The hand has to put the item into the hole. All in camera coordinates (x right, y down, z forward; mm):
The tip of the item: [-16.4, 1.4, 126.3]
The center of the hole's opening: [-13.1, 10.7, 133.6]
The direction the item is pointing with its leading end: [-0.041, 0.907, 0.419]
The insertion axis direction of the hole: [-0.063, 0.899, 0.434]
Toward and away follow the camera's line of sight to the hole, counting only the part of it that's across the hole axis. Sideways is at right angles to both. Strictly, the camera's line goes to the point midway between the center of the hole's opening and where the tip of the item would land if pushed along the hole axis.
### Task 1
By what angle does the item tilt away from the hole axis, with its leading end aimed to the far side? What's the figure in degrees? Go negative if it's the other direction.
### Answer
-1
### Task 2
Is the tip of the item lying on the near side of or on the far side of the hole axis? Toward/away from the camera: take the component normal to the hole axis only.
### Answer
near side
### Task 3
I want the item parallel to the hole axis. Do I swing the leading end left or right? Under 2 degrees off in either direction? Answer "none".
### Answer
none
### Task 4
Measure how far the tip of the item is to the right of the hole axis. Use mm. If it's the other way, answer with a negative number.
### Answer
-4.3
